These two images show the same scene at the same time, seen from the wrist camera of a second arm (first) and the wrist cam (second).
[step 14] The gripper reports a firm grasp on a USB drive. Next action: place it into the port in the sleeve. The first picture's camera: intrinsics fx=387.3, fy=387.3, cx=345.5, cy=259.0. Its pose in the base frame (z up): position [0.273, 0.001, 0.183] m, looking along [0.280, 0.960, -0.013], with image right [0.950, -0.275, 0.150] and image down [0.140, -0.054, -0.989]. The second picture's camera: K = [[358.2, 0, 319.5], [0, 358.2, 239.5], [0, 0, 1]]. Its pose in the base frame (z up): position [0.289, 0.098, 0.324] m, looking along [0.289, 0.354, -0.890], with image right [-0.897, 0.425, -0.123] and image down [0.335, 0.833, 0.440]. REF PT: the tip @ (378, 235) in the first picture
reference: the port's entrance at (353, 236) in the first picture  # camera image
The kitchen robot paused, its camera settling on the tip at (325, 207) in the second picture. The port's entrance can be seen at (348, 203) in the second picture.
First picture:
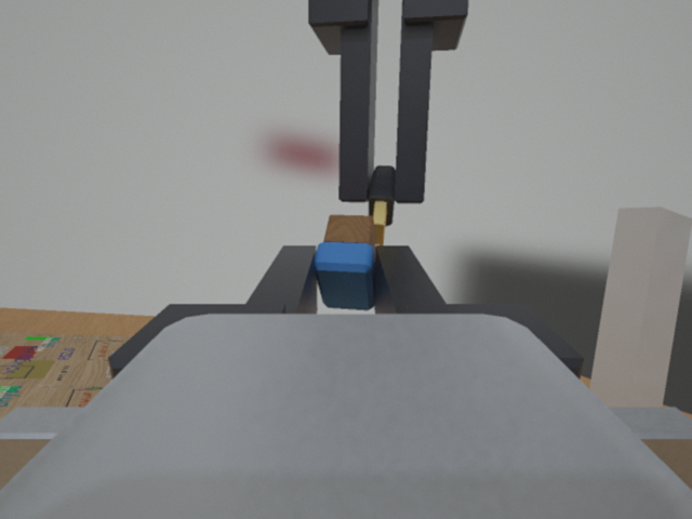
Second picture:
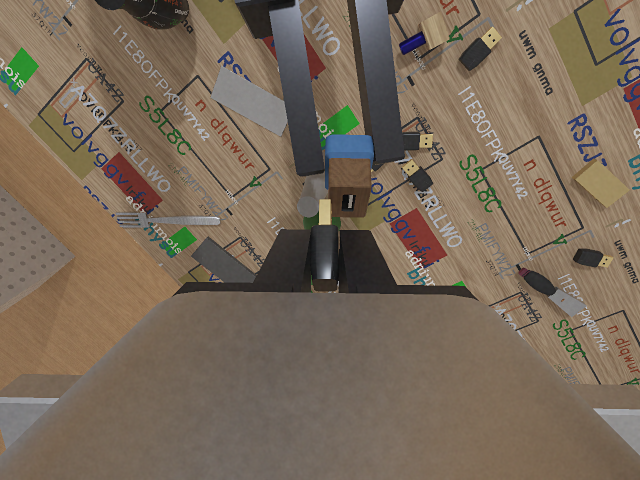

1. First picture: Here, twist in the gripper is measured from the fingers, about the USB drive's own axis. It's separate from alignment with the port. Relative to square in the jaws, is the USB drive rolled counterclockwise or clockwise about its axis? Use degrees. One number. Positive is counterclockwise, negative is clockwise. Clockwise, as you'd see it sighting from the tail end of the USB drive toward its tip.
3
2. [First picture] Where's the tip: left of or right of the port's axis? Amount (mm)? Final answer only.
right, 8.9 mm
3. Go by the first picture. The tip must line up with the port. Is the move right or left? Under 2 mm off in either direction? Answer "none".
left
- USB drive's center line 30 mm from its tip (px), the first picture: (384, 182)
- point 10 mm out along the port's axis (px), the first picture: (357, 217)
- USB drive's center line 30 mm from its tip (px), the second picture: (324, 278)
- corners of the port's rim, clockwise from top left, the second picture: (342, 194), (356, 194), (353, 211), (341, 211)
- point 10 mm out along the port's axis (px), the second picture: (348, 225)
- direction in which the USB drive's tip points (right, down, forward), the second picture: [0.02, -0.90, 0.43]
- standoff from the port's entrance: 1.6 mm
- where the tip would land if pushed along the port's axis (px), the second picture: (325, 203)
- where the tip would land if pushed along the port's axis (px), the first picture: (377, 238)
